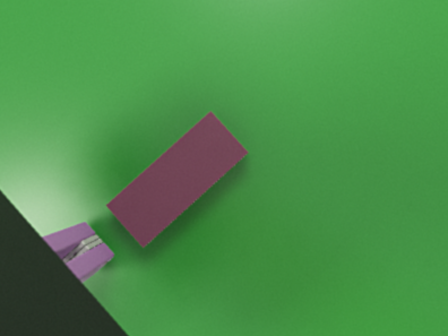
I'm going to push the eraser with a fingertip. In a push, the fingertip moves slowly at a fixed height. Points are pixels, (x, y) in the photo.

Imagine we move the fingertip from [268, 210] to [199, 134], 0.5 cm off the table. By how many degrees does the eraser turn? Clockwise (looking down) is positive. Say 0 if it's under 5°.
-45
